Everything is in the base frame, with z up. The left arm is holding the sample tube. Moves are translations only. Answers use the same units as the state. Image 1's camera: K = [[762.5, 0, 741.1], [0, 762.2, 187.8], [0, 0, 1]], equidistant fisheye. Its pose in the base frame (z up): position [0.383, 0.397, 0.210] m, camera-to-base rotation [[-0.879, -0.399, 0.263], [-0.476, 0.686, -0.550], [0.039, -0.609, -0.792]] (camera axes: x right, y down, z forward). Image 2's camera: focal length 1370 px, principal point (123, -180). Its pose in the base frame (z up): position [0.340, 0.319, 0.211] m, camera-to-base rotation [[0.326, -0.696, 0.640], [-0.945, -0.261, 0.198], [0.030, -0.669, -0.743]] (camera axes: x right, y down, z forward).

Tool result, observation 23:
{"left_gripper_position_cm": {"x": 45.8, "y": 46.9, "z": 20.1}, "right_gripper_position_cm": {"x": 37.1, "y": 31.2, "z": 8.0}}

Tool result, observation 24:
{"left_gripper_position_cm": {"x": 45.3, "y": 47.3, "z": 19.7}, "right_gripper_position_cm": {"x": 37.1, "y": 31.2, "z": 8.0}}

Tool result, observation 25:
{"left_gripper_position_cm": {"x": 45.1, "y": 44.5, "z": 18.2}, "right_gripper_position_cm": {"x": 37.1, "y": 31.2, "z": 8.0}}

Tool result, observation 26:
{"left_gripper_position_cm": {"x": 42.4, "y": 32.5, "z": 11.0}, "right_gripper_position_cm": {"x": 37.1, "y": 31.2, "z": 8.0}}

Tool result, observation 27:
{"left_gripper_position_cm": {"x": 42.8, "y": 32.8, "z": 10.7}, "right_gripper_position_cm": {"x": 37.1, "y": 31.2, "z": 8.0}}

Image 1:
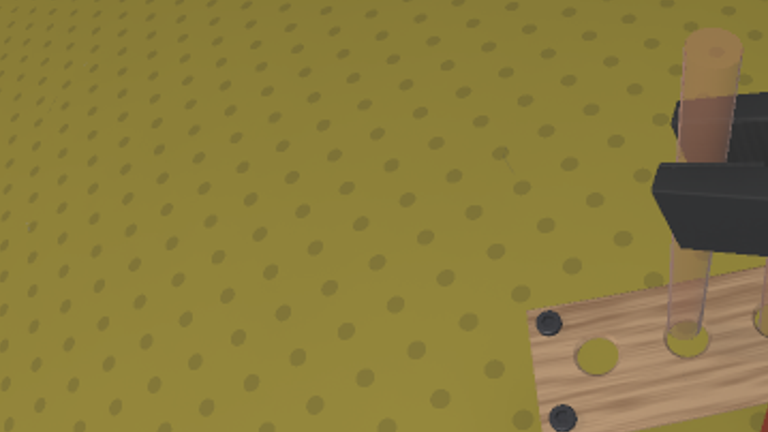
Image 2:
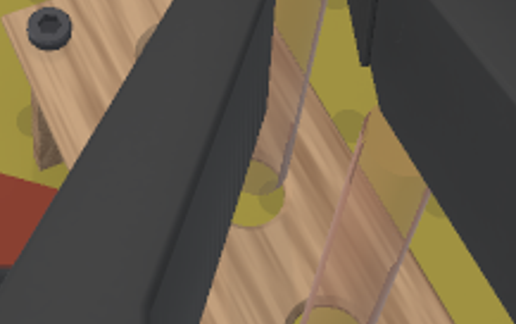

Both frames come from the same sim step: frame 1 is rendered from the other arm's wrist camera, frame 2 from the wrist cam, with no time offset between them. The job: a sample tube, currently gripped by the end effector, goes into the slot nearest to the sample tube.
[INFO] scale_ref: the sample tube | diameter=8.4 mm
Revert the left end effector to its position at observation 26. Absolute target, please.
{"x": 42.4, "y": 32.5, "z": 11.0}

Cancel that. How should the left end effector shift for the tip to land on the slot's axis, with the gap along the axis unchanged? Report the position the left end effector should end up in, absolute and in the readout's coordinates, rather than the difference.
{"x": 42.7, "y": 32.8, "z": 10.7}
